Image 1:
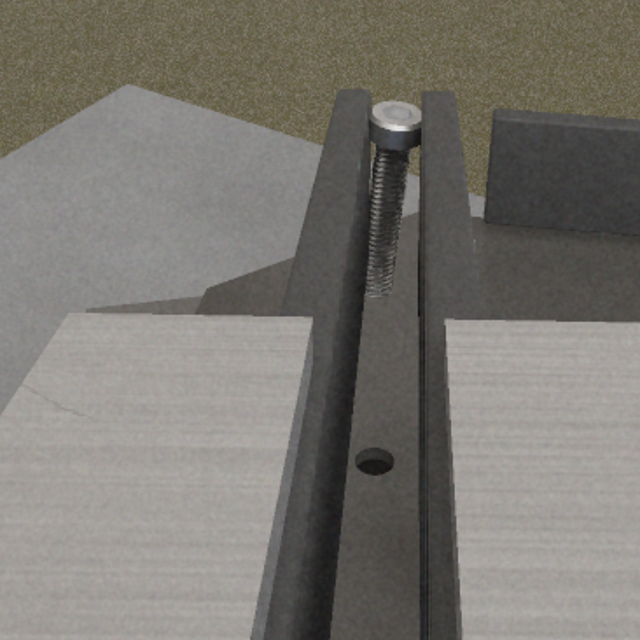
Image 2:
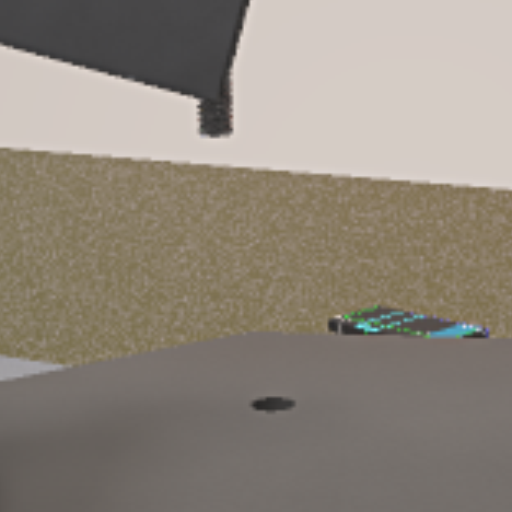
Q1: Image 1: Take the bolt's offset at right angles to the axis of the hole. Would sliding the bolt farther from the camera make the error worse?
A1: No
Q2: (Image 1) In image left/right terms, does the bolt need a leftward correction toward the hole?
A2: No
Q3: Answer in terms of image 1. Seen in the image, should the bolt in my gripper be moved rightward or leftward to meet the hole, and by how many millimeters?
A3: Rightward, 0.7 mm
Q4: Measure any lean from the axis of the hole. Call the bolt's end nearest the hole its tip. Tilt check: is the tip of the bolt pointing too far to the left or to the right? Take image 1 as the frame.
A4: left
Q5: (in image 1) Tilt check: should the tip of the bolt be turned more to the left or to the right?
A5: right
